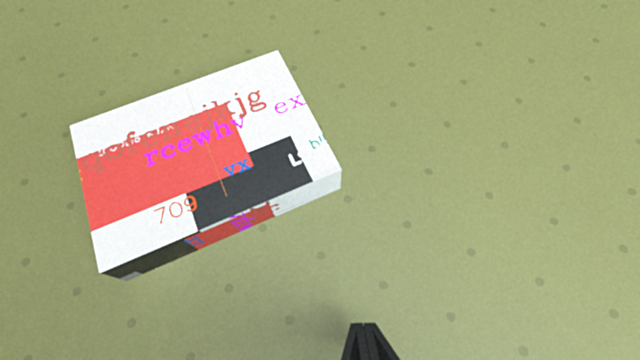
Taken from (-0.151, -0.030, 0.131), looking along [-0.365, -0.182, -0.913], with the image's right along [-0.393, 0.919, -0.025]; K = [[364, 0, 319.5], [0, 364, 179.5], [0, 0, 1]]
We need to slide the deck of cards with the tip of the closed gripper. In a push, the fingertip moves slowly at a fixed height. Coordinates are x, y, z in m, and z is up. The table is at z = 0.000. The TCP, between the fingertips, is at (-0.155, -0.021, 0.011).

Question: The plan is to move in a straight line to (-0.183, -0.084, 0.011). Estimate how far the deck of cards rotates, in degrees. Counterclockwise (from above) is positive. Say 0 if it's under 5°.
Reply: 0
